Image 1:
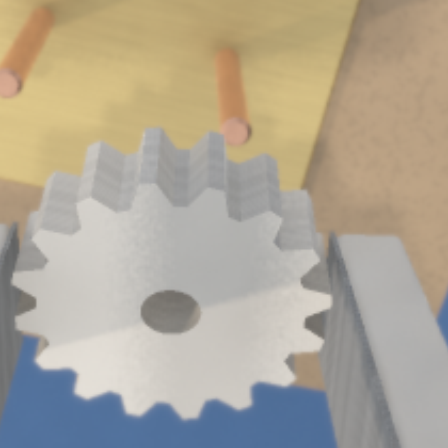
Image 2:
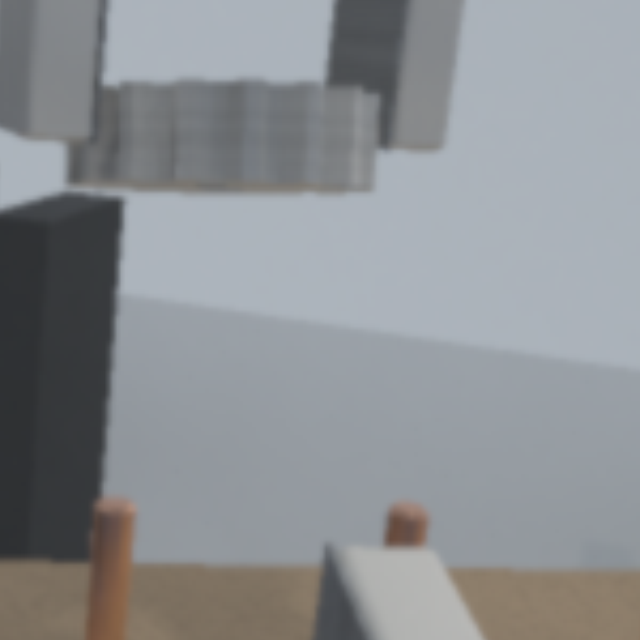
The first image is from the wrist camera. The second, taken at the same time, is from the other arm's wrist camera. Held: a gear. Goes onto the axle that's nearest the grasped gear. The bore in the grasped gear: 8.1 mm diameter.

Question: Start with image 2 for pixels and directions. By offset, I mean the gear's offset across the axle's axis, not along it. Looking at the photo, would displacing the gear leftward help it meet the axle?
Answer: Yes
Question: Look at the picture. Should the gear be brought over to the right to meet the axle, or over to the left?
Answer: left
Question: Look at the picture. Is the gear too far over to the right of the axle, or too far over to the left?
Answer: right
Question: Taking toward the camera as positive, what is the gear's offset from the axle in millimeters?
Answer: -3.8 mm
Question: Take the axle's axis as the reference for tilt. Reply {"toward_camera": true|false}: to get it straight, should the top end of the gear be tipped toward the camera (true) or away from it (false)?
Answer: {"toward_camera": true}
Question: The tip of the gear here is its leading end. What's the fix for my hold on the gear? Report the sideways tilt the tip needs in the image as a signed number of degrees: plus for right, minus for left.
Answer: -3°
